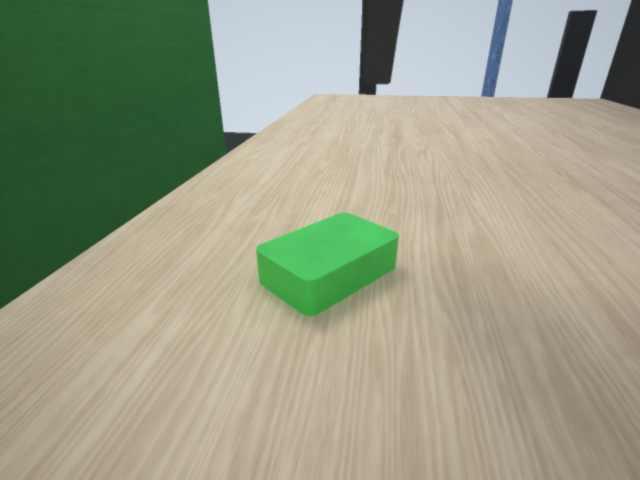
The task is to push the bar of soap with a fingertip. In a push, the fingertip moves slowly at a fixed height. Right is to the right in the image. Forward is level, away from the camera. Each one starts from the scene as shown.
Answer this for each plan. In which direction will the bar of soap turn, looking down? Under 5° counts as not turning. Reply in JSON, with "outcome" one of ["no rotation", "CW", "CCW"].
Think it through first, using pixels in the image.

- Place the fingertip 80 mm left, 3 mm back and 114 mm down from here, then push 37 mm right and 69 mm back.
Center of mass: (329, 257)
Path: (265, 240) to (311, 292)
Looking along the push, its line passes 27 mm right of the center of mass.
Pushing on the right turns it counterclockwise.
Answer: {"outcome": "CCW"}

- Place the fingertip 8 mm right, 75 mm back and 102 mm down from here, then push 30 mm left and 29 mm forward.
Center of mass: (329, 257)
Path: (395, 280) to (343, 256)
The line of the push goes through the center of mass.
That leaves almost no lever to turn it.
Answer: {"outcome": "no rotation"}

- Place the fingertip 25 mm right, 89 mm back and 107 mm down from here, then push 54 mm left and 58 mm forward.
Center of mass: (329, 257)
Path: (428, 300) to (331, 250)
Looking along the push, its line passes 6 mm right of the center of mass.
Pushing on the right turns it counterclockwise.
Answer: {"outcome": "CCW"}

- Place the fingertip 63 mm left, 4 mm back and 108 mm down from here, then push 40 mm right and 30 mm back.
Center of mass: (329, 257)
Path: (287, 234) to (340, 253)
Looking along the push, its line passes 8 mm left of the center of mass.
Pushing on the left turns it clockwise.
Answer: {"outcome": "CW"}

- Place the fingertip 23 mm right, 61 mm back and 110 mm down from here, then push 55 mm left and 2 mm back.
Center of mass: (329, 257)
Path: (413, 277) to (328, 279)
Looking along the push, its line passes 25 mm left of the center of mass.
Pushing on the left turns it clockwise.
Answer: {"outcome": "CW"}

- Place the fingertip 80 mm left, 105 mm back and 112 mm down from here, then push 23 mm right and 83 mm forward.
Center of mass: (329, 257)
Path: (242, 326) to (294, 251)
Looking along the push, its line passes 29 mm left of the center of mass.
Pushing on the left turns it clockwise.
Answer: {"outcome": "CW"}

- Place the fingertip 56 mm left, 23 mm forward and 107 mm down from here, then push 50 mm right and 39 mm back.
Center of mass: (329, 257)
Path: (298, 219) to (362, 241)
Looking along the push, its line passes 32 mm left of the center of mass.
Pushing on the left turns it clockwise.
Answer: {"outcome": "CW"}

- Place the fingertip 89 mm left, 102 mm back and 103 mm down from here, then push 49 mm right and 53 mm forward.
Center of mass: (329, 257)
Path: (224, 309) to (316, 258)
The line of the push goes through the center of mass.
That leaves almost no lever to turn it.
Answer: {"outcome": "no rotation"}
